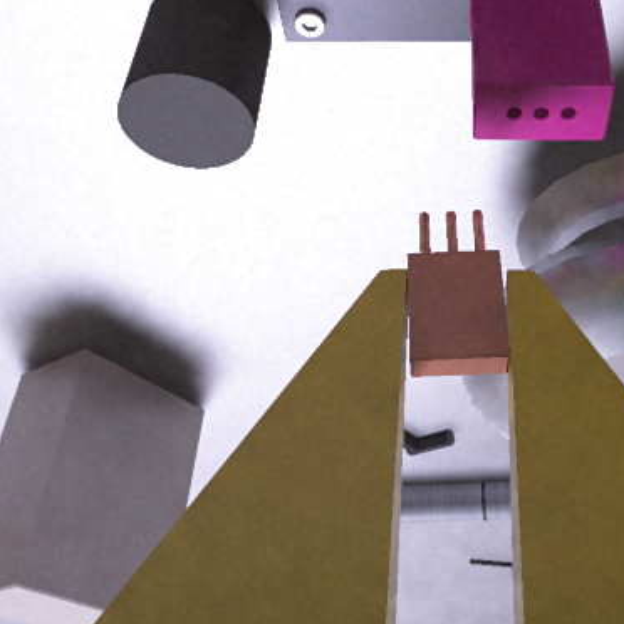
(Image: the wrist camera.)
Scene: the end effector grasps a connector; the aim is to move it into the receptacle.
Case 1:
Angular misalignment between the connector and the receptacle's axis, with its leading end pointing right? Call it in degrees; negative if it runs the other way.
-3

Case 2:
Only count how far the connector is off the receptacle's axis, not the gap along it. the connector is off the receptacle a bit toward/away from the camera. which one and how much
away, 9.1 mm

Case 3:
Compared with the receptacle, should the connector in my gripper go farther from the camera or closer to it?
It should go closer to the camera.

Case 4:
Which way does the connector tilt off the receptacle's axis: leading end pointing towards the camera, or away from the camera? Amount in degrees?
0°

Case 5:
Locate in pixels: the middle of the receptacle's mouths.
(541, 114)

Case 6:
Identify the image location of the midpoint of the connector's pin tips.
(450, 213)

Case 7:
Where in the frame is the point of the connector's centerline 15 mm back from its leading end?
(456, 311)

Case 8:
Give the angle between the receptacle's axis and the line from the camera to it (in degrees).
45

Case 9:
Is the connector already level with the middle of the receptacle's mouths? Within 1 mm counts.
no

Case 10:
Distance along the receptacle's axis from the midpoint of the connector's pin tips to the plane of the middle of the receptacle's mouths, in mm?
8.5 mm

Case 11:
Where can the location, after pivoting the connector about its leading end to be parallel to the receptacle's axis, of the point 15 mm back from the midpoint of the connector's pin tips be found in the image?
(450, 311)

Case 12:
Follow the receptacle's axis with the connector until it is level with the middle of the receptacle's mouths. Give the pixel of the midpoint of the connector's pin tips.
(450, 165)
